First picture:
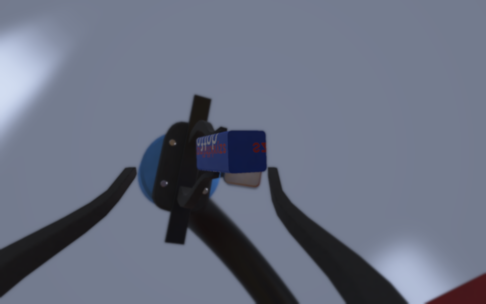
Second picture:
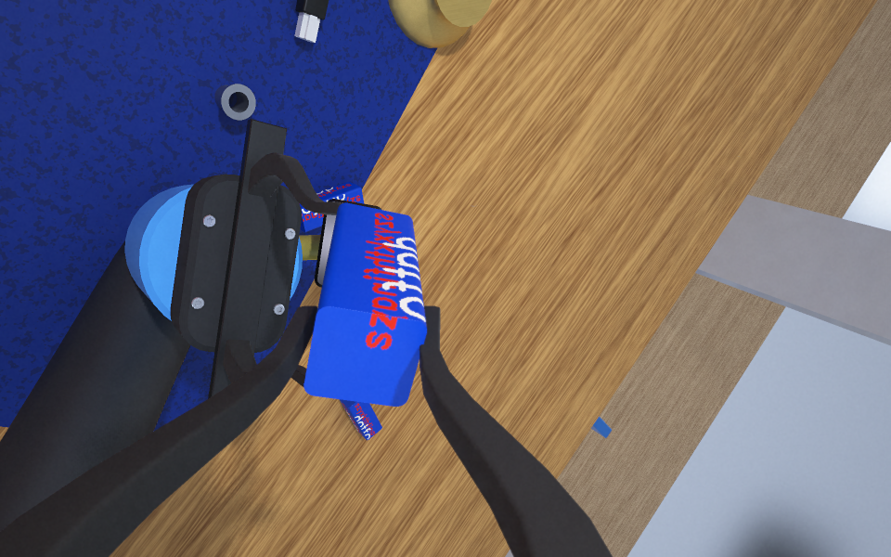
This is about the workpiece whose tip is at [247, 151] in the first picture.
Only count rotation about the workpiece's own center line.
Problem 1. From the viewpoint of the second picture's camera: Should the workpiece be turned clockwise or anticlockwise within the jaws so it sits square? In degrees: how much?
Anticlockwise, 14.4 degrees
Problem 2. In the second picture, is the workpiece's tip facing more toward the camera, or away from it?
Away
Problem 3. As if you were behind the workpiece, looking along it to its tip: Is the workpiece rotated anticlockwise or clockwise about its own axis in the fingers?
Clockwise
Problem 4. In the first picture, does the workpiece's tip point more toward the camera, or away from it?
Toward
